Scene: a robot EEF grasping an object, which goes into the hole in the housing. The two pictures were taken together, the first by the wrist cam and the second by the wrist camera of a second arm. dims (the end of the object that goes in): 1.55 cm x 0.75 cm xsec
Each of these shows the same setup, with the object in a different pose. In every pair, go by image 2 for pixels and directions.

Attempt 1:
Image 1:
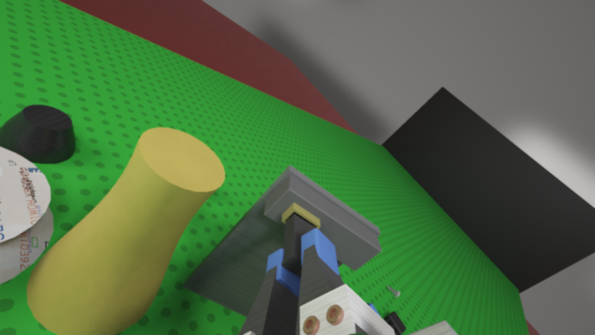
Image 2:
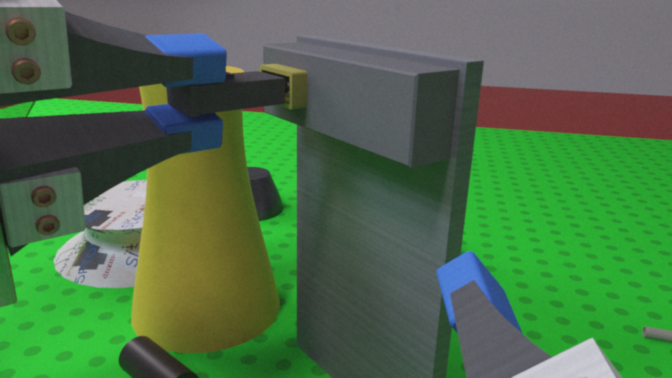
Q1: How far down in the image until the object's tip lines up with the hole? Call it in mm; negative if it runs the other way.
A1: 0.0
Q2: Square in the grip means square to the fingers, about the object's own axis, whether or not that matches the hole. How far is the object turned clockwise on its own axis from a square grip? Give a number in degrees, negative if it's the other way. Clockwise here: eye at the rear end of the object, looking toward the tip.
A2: -13
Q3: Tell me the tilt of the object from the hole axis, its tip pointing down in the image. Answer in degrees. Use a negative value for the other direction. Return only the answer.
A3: 0

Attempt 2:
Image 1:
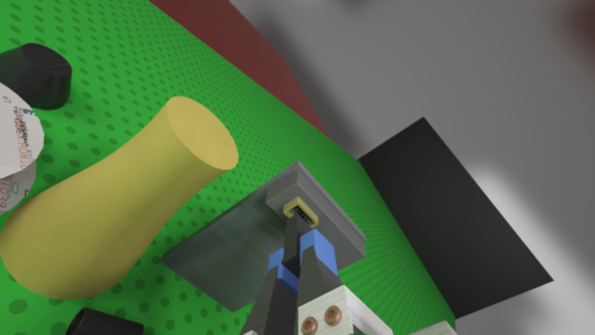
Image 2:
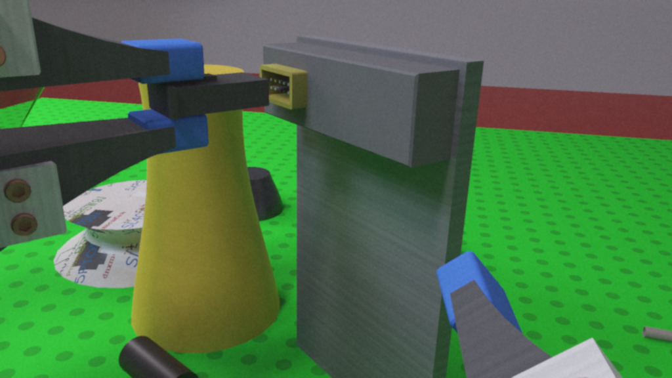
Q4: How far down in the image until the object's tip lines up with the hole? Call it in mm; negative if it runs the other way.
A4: 0.0
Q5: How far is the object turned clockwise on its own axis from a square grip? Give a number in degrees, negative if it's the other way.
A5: 0
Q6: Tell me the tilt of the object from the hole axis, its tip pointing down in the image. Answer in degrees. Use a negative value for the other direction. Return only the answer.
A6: 0

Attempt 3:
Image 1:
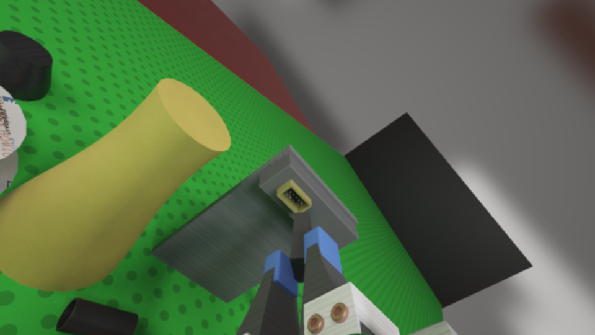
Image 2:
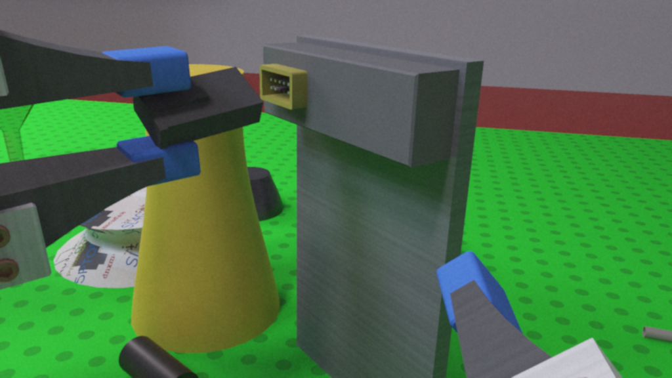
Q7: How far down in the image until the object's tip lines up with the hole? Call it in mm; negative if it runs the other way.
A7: -1.4
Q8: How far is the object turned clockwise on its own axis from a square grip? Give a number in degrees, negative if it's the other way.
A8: +30
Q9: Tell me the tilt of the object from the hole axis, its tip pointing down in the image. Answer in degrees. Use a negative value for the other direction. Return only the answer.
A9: -7

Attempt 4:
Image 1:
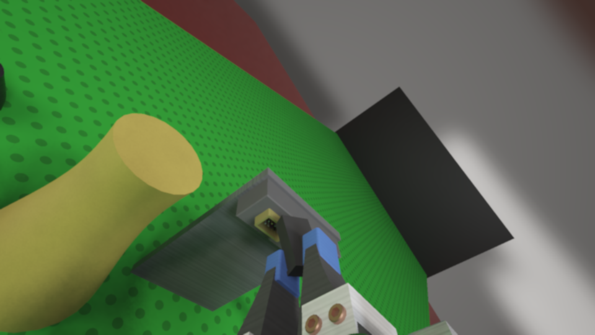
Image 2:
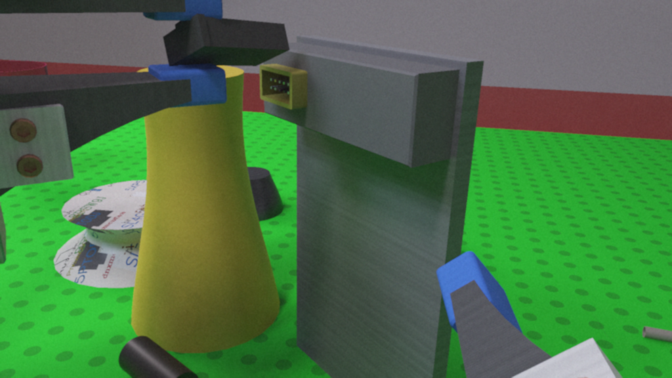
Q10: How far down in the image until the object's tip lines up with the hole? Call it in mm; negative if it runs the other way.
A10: +11.9
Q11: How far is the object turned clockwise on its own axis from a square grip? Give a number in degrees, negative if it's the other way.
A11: -23
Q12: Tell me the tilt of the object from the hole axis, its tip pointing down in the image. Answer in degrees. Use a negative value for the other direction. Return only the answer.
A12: +4
